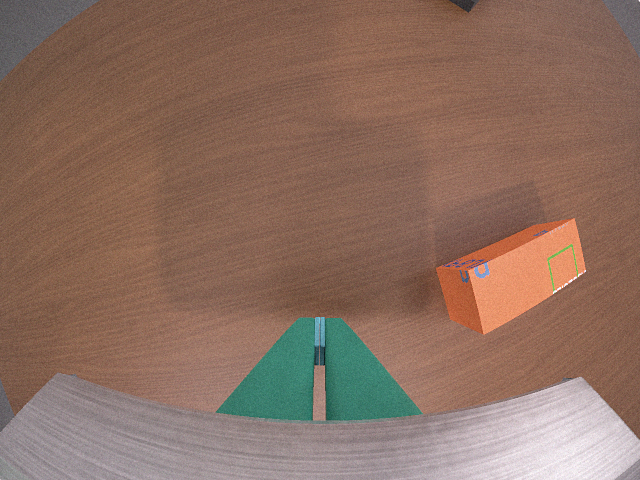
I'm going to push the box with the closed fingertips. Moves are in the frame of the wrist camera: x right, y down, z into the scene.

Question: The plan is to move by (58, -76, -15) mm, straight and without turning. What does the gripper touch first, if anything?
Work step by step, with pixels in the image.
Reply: Path of the gripper's tip: (319, 326) to (461, 144)
Height above the table: 15 mm to 34 mm
Nothing is in the way.
Answer: Nothing

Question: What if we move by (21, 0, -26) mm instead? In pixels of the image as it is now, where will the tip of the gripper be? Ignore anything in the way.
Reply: (380, 346)

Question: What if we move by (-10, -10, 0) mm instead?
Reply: (295, 303)

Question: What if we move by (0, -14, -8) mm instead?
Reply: (319, 299)
